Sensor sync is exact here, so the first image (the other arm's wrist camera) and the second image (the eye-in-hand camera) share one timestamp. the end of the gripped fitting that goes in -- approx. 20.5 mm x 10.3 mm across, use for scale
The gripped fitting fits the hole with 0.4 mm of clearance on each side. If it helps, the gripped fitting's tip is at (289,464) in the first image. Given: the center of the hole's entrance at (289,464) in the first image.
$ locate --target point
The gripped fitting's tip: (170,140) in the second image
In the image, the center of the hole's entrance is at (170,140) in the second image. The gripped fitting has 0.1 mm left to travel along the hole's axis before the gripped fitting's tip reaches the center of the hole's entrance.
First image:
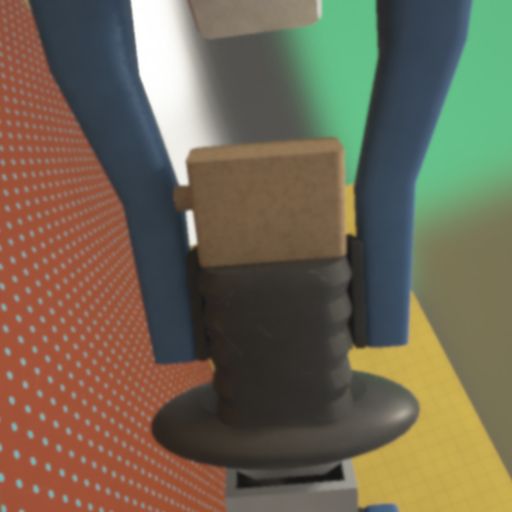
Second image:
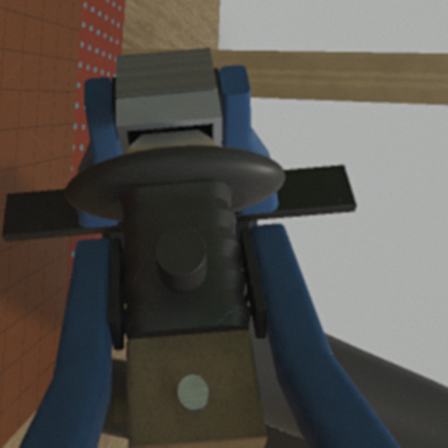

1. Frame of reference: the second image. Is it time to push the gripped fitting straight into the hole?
Yes. It's lined up and straight, so push it straight in.
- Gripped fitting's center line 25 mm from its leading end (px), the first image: (280,360)
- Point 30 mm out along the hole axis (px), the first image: (279,337)
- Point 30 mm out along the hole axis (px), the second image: (181,257)
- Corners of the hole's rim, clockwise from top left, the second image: (126,130), (213,123), (213,148), (130,155)
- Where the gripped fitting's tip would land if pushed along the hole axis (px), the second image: (170,140)
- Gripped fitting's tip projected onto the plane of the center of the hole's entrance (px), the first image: (289,464)
